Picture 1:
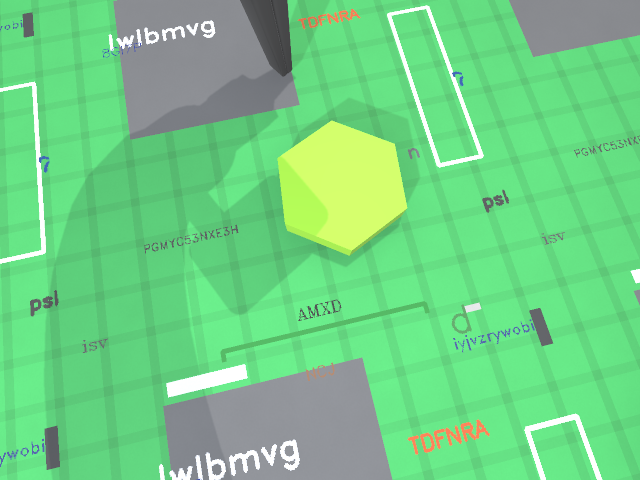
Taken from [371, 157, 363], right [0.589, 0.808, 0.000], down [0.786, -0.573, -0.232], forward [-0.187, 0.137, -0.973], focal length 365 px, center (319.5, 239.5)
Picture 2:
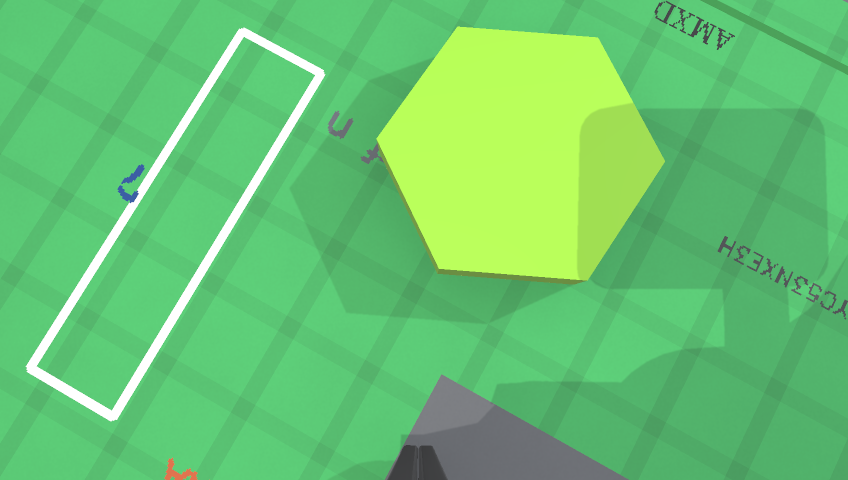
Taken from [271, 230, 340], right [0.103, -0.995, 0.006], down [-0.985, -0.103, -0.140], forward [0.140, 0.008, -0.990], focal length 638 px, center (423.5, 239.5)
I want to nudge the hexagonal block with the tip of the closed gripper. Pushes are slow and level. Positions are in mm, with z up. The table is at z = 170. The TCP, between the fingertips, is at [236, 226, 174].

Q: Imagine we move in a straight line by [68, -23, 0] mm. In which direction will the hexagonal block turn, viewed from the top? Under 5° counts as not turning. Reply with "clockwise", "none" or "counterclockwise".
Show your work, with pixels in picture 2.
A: The push goes from [417, 469] to [529, 212].
In picture 2, it goes mostly up.
The center of mass is at [516, 157].
The push's line passes right of the center of mass.
Pushing up, right of the center of mass, turns it counterclockwise.
Answer: counterclockwise
